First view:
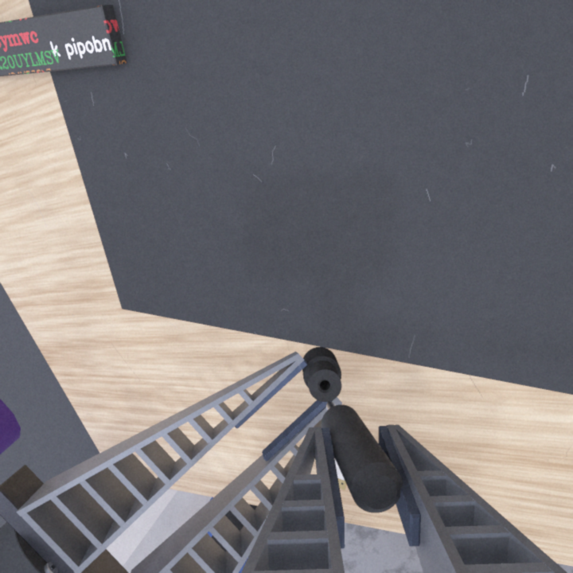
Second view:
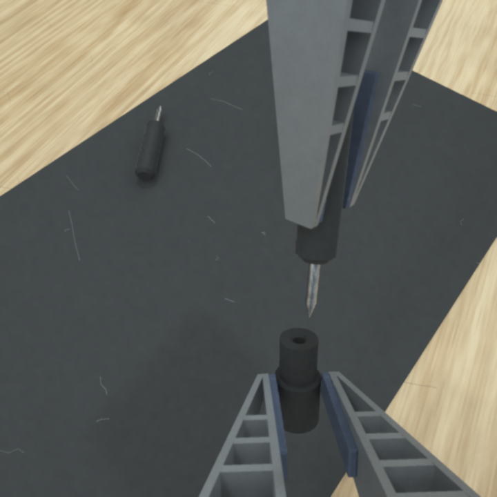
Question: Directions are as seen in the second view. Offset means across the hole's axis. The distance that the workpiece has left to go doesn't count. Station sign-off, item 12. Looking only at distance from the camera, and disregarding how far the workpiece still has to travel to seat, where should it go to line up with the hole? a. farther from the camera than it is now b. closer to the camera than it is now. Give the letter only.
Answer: a
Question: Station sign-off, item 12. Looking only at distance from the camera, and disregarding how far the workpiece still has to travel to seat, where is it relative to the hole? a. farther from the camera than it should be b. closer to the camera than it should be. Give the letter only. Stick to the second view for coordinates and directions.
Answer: b
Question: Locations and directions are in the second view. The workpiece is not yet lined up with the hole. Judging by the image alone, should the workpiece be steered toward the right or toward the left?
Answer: Toward the left
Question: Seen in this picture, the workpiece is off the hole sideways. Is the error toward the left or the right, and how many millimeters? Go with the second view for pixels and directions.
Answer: Toward the right, 3 mm
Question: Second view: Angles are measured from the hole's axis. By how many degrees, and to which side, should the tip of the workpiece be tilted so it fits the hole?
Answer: 3.1° to the right
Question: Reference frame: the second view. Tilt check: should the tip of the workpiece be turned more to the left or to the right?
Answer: right
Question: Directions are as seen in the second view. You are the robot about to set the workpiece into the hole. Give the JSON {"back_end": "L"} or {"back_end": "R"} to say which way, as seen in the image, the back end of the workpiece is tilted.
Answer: {"back_end": "R"}
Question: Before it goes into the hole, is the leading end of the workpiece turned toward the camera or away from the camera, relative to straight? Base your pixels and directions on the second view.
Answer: toward
